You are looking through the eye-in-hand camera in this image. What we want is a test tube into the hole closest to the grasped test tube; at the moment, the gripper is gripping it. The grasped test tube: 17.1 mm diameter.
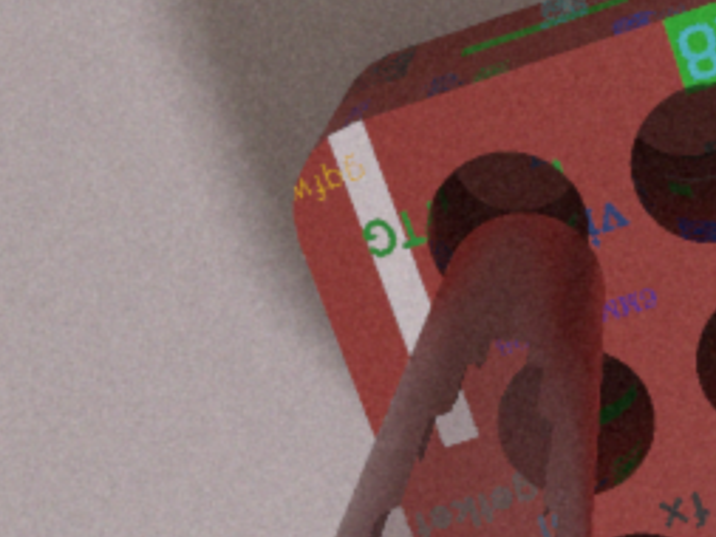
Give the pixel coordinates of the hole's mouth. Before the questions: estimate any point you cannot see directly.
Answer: (507, 231)
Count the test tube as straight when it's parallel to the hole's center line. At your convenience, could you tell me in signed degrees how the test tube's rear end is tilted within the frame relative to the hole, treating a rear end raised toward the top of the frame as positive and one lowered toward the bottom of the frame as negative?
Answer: +2.7°
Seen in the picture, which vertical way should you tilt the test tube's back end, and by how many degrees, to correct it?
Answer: Down, 2.7°
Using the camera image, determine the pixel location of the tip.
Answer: (525, 290)
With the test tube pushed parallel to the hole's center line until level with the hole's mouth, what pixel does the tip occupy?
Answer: (530, 214)
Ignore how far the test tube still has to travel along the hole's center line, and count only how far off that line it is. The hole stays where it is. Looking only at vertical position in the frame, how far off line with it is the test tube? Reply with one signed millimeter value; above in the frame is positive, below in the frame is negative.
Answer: +2 mm
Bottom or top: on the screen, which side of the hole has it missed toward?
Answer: top
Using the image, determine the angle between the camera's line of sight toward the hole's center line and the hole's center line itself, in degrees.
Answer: 13.9°
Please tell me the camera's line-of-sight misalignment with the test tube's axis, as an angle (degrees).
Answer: 13.1°
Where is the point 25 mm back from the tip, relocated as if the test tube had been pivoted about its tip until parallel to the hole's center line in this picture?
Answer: (520, 360)
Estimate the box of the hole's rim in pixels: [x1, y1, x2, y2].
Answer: [426, 151, 589, 309]
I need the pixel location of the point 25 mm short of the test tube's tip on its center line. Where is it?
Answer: (511, 348)
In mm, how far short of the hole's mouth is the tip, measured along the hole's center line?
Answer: Hard to tell from nearly end-on: probably 32 to 58 mm. A side view would help.
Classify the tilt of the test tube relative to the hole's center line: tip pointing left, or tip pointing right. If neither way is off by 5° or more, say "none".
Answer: none
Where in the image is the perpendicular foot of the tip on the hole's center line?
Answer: (499, 309)
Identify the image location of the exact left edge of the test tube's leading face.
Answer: (453, 289)
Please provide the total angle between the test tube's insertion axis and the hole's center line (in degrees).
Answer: 3.3°
